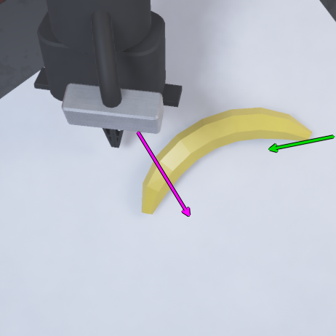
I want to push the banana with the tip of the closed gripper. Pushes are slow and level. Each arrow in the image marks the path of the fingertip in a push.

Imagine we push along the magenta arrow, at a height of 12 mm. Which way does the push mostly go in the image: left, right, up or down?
down

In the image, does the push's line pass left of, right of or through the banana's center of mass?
Left of it

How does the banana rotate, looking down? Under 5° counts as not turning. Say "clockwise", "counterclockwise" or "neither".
counterclockwise
